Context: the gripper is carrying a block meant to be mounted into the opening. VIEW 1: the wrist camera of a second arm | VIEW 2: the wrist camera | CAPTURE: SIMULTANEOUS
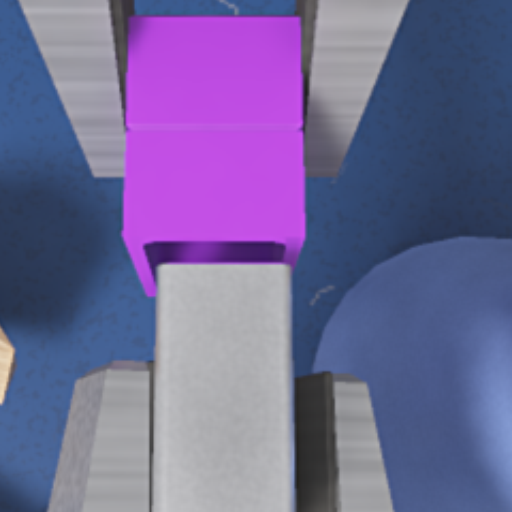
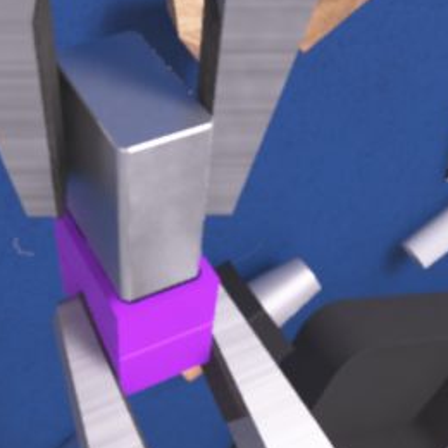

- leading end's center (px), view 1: [223, 288]
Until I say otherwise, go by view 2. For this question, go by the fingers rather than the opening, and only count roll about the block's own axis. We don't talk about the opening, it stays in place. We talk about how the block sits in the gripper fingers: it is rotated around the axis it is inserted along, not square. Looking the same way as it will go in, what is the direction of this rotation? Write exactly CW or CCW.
CCW
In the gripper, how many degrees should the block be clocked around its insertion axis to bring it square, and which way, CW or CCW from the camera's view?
25° CW
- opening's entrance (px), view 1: [215, 270]
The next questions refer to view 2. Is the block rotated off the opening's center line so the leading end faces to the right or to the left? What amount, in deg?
0°
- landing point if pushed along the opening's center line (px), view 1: [223, 266]
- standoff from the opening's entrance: 0.3 cm
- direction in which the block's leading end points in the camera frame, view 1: [0.00, -0.97, 0.23]
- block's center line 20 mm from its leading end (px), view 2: [129, 157]
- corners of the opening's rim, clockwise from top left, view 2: [62, 204], [138, 180], [206, 276], [122, 308]
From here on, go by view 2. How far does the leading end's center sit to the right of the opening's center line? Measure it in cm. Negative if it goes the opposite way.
0.0
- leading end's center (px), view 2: [130, 238]
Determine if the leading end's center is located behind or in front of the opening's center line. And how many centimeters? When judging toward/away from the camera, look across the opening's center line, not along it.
0.2 cm in front
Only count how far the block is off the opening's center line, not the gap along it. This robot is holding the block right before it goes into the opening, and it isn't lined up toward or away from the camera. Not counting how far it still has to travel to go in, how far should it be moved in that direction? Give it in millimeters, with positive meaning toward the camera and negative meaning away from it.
-2 mm
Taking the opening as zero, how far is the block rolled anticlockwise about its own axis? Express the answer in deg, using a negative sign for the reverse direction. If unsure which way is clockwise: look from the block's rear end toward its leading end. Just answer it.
0
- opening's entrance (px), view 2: [131, 239]
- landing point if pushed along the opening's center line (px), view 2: [130, 248]
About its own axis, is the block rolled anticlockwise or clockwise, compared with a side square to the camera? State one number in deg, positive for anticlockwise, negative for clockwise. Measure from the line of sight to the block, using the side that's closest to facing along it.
25
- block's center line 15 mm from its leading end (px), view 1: [223, 402]
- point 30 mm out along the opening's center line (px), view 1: [214, 499]
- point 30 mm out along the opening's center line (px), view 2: [129, 114]
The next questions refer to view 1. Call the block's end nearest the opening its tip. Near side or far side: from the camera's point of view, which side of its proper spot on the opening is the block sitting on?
Near side
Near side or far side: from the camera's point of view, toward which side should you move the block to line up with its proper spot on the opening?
Far side
